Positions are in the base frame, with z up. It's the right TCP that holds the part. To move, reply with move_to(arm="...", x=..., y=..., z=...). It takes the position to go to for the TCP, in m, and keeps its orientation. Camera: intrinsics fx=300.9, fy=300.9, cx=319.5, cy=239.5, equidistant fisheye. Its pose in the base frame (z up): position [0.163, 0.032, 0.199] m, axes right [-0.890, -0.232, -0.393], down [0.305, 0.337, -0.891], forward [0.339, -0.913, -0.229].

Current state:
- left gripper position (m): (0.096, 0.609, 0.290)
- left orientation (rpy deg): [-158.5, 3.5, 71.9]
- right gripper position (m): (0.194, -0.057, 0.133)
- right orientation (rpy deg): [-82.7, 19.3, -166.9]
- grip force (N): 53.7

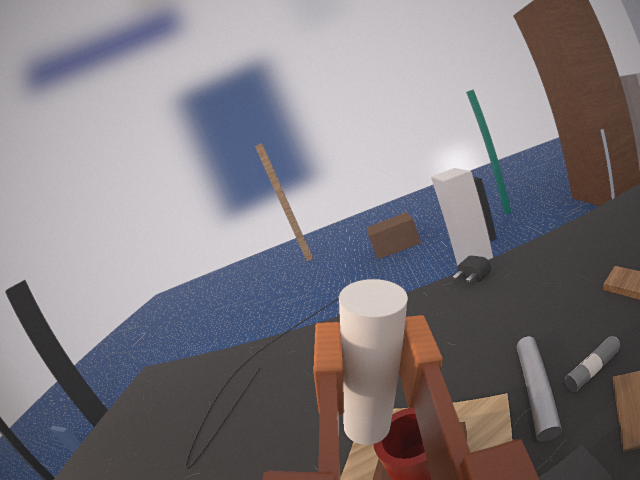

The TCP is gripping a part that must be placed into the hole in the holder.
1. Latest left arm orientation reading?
[-158.5, 3.5, 71.9]

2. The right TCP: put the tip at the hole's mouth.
move_to(arm="right", x=0.176, y=-0.056, z=0.121)

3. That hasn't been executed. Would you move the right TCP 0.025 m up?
move_to(arm="right", x=0.194, y=-0.057, z=0.158)
